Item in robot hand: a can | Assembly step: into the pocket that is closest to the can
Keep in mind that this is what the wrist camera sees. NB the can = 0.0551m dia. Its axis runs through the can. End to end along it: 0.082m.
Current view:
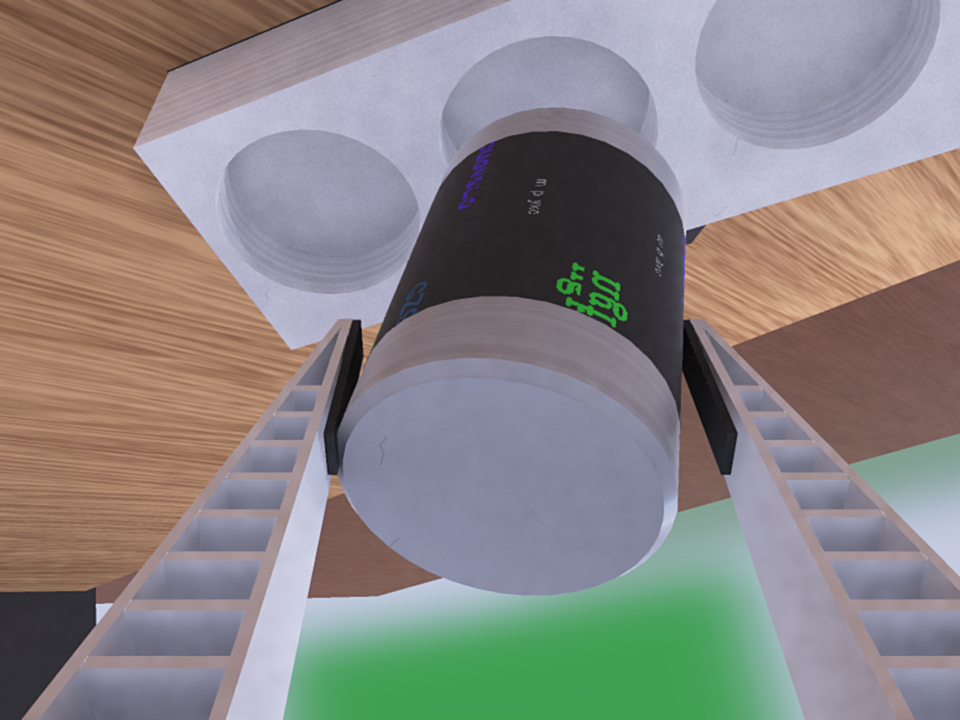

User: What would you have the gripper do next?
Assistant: Tilt the can's back end 10° right and 6° to the far side, pivoting on its leading end. Move the can 1.1 mm left and 4.7 mm to the far side. Then guide it straight in.
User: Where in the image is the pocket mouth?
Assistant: [548, 139]
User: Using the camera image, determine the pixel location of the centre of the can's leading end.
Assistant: [560, 218]
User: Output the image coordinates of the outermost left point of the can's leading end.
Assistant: [450, 220]
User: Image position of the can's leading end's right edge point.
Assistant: [676, 216]
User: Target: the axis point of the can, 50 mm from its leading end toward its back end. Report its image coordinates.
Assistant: [528, 365]
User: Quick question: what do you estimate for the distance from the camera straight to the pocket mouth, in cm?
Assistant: 24.4 cm
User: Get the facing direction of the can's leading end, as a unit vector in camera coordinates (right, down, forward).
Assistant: [0.18, -0.65, 0.74]
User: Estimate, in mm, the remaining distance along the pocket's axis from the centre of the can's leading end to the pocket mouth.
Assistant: 39.4 mm
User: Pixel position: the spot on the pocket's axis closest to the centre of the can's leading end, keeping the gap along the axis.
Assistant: [557, 235]
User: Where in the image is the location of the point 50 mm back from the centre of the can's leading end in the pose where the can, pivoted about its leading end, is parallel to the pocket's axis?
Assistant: [576, 383]
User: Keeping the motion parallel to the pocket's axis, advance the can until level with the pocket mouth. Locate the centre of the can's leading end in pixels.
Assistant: [550, 123]
